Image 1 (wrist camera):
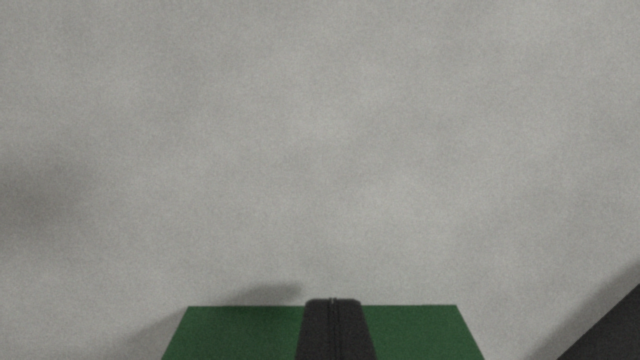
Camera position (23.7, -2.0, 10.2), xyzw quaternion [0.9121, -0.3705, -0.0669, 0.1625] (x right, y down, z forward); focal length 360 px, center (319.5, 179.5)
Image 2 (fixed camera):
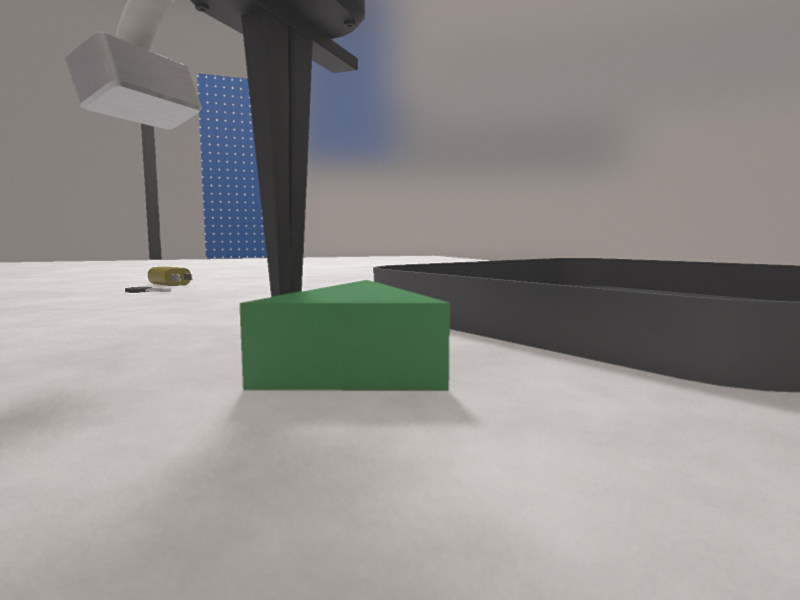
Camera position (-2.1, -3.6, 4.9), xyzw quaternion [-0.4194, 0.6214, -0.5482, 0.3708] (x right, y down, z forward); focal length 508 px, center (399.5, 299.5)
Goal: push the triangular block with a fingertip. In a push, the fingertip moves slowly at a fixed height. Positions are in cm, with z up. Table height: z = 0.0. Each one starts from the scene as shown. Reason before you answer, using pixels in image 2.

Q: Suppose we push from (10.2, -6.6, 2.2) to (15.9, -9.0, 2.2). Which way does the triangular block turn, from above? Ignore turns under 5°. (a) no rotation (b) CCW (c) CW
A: Center of mass: (354, 330)
Path: (327, 345) to (353, 310)
The line of the push goes through the center of mass.
That leaves almost no lever to turn it.
Answer: a

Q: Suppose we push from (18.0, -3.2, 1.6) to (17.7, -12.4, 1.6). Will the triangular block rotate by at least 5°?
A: Center of mass: (354, 330)
Path: (186, 327) to (416, 314)
Looking along the push, its line passes 1.9 cm left of the center of mass.
Pushing on the left turns it clockwise.
Answer: Yes

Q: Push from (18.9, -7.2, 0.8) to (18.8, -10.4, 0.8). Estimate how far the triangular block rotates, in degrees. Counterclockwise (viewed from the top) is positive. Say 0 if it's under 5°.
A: Center of mass: (354, 330)
Path: (291, 337) to (365, 332)
Looking along the push, its line passes 2.9 cm left of the center of mass.
Pushing on the left turns it clockwise.
Answer: -19

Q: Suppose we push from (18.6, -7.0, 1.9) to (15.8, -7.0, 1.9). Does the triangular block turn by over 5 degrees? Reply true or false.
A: Center of mass: (354, 330)
Path: (286, 311) to (299, 322)
Looking along the push, its line passes 2.1 cm right of the center of mass.
Pushing on the right turns it counterclockwise.
Answer: true
